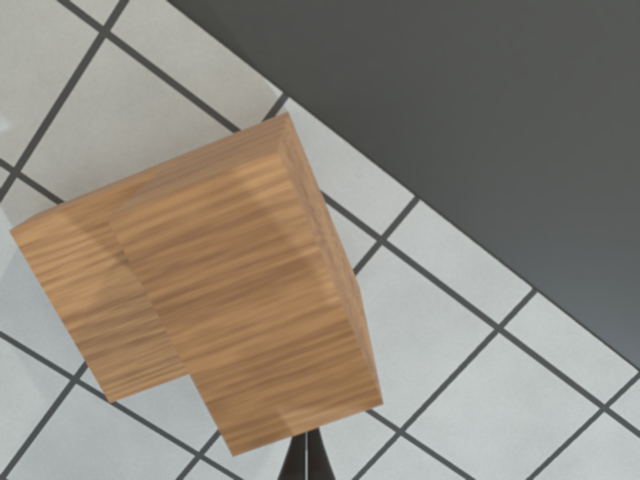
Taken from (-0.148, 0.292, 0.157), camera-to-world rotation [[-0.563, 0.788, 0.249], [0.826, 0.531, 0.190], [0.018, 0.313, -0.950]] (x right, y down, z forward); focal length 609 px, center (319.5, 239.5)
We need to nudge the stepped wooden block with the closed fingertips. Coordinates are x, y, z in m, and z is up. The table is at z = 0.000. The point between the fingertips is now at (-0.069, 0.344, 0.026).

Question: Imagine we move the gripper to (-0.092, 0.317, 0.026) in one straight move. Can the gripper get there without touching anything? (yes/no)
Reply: no
